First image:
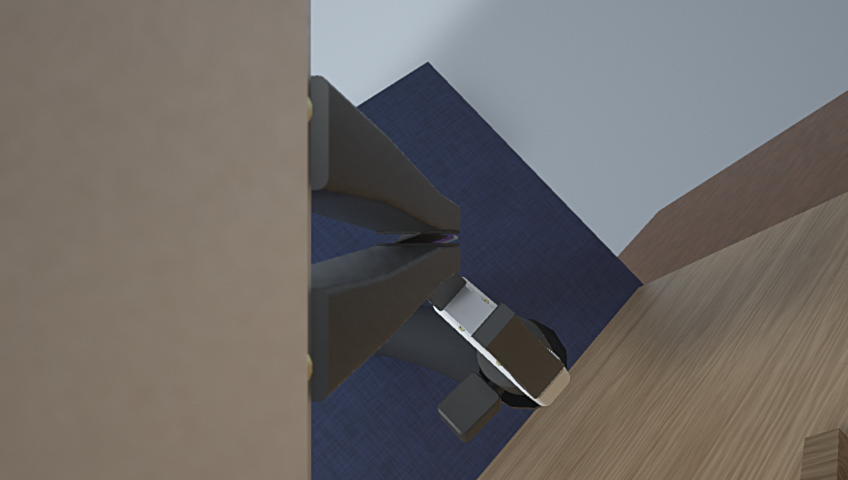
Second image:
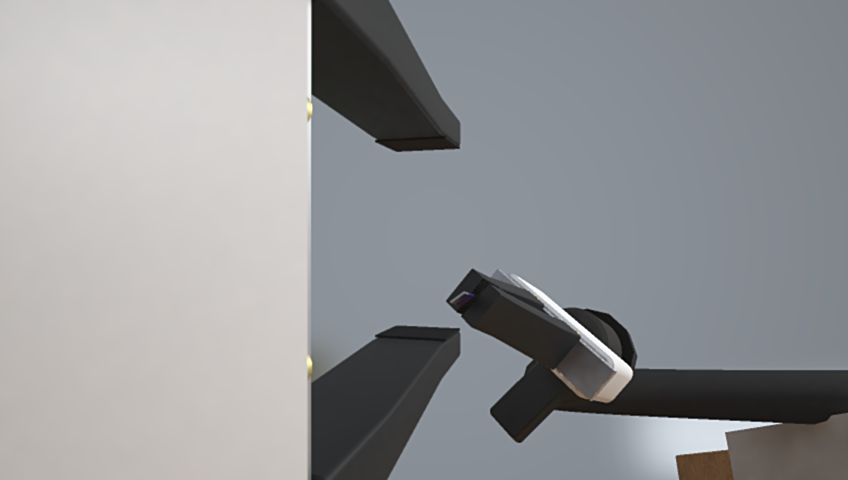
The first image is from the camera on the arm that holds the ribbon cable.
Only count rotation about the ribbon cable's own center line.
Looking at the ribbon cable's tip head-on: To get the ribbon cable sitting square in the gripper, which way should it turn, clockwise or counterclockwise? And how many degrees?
counterclockwise, 18°
